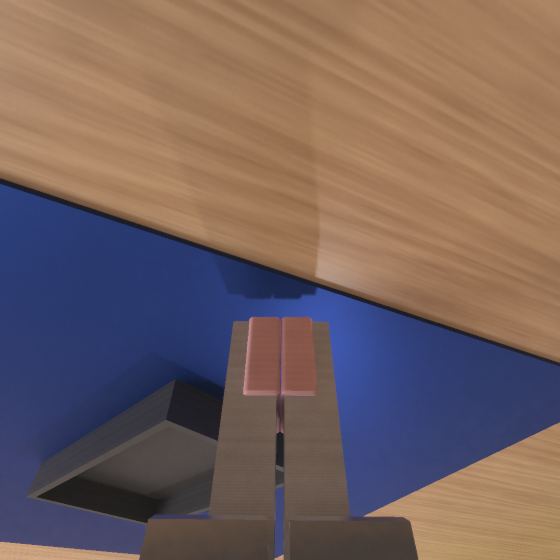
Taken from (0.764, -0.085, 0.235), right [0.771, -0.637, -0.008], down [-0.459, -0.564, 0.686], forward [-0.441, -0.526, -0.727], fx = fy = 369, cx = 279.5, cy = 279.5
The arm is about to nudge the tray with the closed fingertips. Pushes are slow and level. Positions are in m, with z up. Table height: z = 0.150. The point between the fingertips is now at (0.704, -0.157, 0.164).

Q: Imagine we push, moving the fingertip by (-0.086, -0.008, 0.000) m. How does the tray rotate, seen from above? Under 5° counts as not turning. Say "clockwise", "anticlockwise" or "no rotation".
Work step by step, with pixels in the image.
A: The push goes from (280, 340) to (137, 426).
In the image, it goes mostly left.
The center of mass is at (164, 463). Projected to the push's height, it's at (161, 479).
The push's line passes above the center of mass.
Pushing left, above the center of mass, turns it counterclockwise.
Answer: anticlockwise
